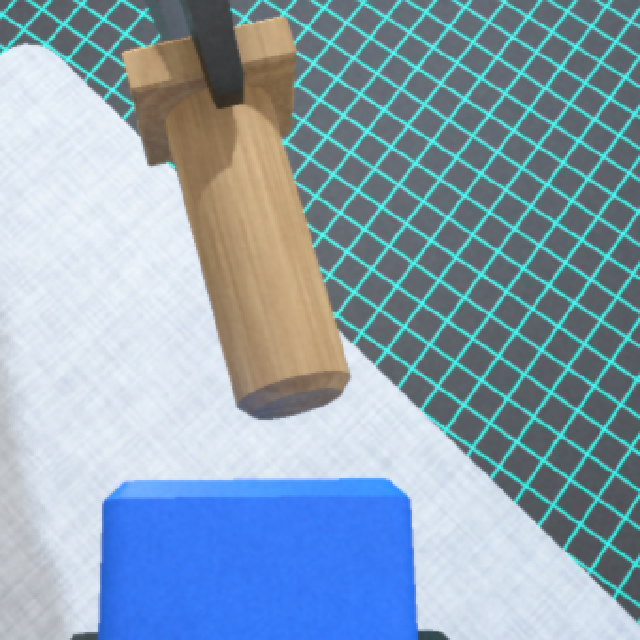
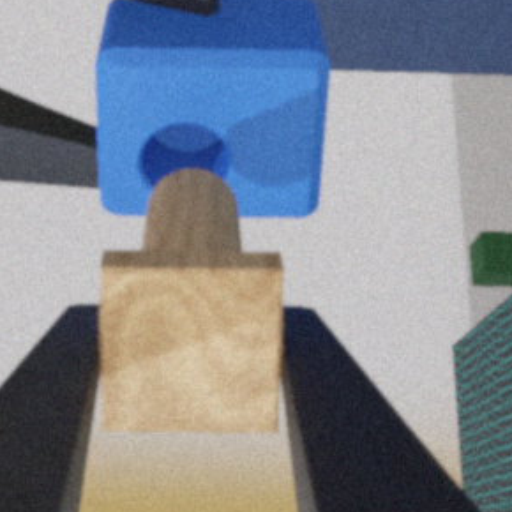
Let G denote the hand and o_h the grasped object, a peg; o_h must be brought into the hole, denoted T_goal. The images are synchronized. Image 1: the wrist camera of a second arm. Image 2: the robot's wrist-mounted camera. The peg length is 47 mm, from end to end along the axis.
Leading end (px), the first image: (297, 404)
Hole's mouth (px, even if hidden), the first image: (291, 497)
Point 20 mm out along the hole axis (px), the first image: (288, 337)
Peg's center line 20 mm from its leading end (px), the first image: (257, 258)
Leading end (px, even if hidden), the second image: (192, 208)
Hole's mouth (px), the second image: (185, 164)
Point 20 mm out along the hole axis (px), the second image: (183, 233)
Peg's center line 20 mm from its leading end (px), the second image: (191, 258)
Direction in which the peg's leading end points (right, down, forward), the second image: [0.00, -0.24, 0.97]
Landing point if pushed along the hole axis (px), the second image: (193, 168)
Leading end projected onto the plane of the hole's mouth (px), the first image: (299, 499)

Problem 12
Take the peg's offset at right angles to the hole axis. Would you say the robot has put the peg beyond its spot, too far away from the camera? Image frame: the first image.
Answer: Yes

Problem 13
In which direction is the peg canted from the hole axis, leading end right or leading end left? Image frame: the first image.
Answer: Right

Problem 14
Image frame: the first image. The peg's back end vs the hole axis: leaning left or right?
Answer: Left
